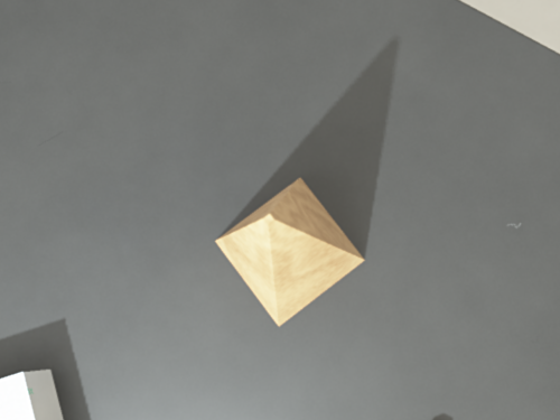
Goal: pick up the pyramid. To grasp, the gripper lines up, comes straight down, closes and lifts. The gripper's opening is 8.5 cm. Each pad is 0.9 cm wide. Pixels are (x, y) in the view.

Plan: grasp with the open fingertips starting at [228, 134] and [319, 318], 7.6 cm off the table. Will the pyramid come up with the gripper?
Yes.
